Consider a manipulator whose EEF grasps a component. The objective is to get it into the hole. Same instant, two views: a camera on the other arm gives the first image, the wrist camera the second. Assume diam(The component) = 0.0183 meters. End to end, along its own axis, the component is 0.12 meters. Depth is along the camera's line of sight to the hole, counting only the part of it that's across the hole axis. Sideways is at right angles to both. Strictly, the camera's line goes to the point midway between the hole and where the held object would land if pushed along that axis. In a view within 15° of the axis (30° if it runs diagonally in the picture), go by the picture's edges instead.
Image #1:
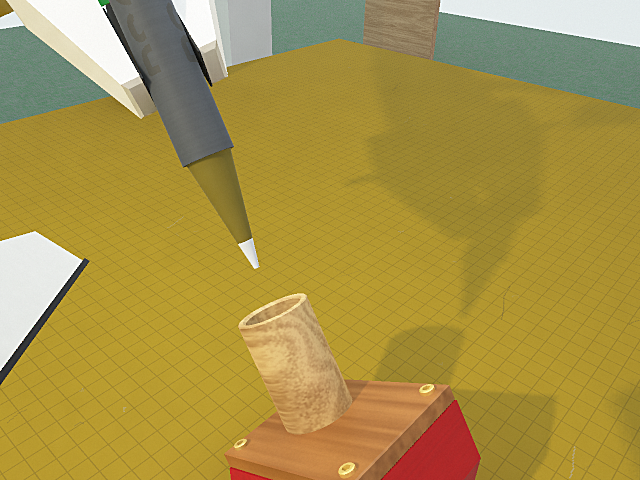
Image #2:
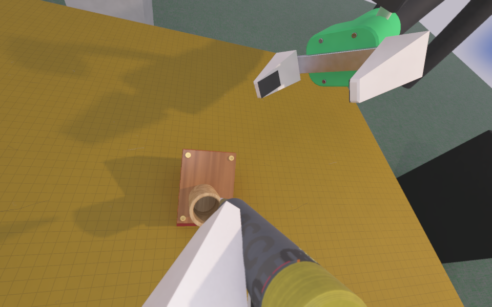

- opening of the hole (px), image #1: (272, 309)
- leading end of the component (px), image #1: (256, 267)
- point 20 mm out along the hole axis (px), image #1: (250, 261)
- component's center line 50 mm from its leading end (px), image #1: (197, 130)
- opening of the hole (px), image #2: (207, 210)
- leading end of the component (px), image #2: (221, 199)
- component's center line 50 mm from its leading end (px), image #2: (237, 220)
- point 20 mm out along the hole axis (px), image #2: (210, 218)
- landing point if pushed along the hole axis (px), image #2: (217, 193)
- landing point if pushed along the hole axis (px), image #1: (279, 316)
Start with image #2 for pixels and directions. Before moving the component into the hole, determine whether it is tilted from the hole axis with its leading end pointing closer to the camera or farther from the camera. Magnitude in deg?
farther, 1.3°
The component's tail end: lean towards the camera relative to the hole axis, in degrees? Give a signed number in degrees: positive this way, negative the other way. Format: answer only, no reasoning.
1.3
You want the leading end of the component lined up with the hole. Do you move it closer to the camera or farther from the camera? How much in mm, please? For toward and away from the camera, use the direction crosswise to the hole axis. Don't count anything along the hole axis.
farther, 8 mm
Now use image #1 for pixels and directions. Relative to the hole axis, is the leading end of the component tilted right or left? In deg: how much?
left, 0.9°
